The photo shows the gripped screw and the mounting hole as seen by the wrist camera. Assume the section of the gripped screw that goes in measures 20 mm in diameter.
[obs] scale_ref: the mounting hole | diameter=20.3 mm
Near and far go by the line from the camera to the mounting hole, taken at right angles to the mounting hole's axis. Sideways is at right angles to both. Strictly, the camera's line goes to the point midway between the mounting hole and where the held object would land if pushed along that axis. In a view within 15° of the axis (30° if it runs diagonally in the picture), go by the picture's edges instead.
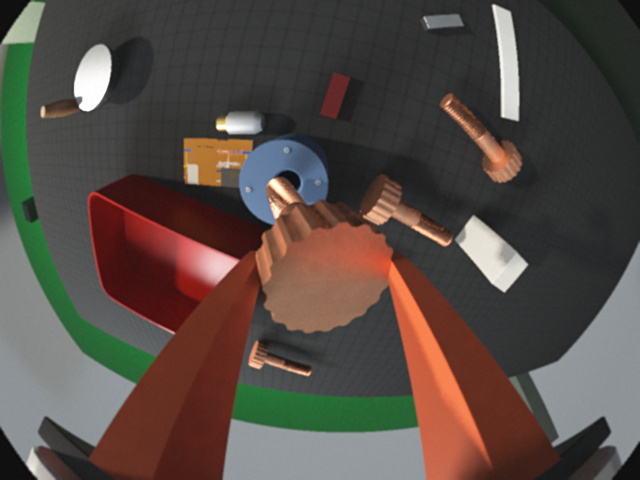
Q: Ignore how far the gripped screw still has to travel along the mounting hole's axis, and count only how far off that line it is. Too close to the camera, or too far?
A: Too far.

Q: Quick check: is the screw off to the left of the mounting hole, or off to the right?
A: It's off to the left.

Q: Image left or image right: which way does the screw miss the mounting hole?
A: Image left

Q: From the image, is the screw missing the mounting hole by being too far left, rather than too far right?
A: Yes

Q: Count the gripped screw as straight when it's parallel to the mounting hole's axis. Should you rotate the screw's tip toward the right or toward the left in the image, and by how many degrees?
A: Toward the right, 17°

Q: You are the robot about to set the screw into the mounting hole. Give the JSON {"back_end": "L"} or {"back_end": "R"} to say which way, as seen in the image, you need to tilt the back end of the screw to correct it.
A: {"back_end": "L"}
